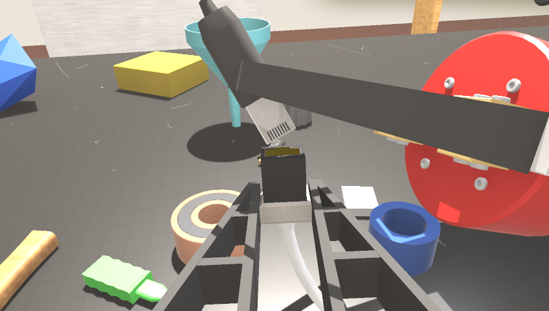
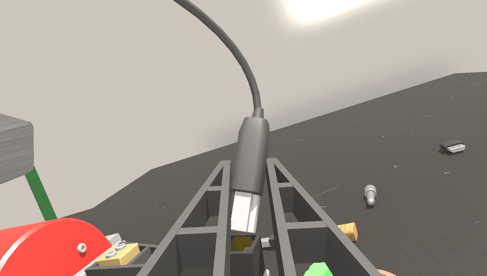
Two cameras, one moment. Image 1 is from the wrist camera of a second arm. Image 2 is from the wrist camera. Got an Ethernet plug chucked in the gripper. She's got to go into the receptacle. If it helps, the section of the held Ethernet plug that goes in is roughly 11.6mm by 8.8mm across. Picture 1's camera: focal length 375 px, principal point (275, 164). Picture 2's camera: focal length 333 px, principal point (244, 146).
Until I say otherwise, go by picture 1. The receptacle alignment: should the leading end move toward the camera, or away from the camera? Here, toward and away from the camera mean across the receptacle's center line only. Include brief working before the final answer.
Picture 1: leading end at (281, 135), receptacle at (282, 152)
Picture 2: leading end at (240, 231), receptacle at (238, 243)
Let g be the gap along the axis, d the offset away from picture 1's camera, and s the offset to the right in picture 1
s ≈ -0.1 mm
In picture 1 it looks 5.7 mm out along the axis: 0.95 g + 0.31 d = 5.7
In picture 2 it looks 1.6 mm across the axis (right is positive): 0.94 d - 0.35 s = 1.6
Solving: g = 5.5 mm, d = 1.7 mm
Answer: Toward
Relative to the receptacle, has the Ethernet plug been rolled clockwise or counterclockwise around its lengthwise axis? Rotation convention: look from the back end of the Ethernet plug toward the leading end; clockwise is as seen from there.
Counterclockwise
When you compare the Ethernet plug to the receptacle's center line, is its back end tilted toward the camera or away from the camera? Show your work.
If it were straight, the Ethernet plug would be seen about 74° from end-on
It's seen about 85° from end-on
Its back end leans 85 - 74 = 11° away from the camera, so its leading end points toward the camera
Answer: Away
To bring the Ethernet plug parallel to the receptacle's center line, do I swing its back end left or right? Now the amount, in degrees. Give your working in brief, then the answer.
Leading end at (281, 135)
30 mm back along its center line: (238, 59)
If it were straight, that would be at (277, 47)
The difference has a component of 40.5 px left
At about 2.99 px/mm, that's 40.5 / 2.99 = 13.5 mm
Its back end leans asin(13.5 / 30) = 27° that way, so its leading end points right
Answer: Right, 27°
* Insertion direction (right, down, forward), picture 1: [0.05, 0.94, 0.34]
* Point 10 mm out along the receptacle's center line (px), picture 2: (235, 220)
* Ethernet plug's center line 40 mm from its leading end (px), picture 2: (255, 135)
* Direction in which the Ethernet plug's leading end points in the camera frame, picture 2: [-0.15, 0.96, -0.23]
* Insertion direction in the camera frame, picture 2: [0.14, 0.98, 0.17]
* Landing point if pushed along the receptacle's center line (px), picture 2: (242, 243)
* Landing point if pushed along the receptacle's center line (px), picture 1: (282, 150)
